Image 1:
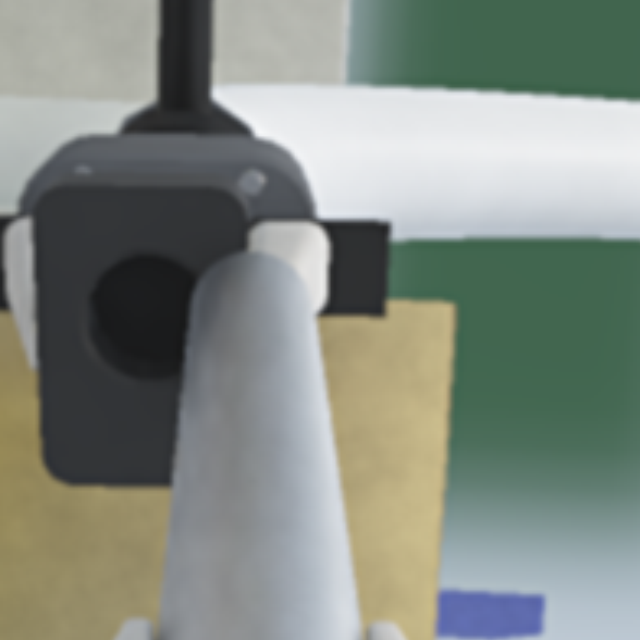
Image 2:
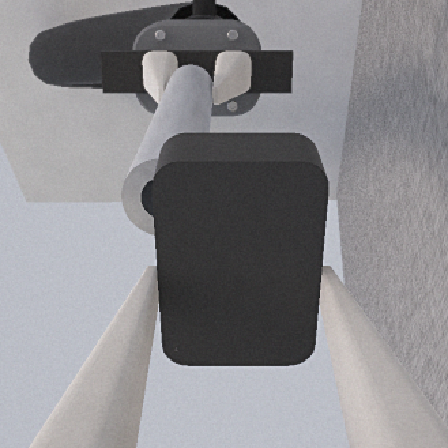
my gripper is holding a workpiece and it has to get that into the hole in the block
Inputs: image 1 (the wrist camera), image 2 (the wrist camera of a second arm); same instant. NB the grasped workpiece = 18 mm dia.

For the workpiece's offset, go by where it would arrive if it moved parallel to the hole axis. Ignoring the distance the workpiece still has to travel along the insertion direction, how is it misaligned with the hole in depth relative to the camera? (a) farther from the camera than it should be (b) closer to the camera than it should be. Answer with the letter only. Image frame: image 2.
b

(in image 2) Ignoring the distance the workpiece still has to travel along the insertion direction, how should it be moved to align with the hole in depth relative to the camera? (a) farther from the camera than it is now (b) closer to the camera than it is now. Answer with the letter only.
a

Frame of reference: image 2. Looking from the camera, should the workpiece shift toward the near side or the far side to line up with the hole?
Far side

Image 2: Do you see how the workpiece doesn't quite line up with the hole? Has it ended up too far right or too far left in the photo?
It's ended up too far left.

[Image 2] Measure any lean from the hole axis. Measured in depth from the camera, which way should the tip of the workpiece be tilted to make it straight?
Away from the camera
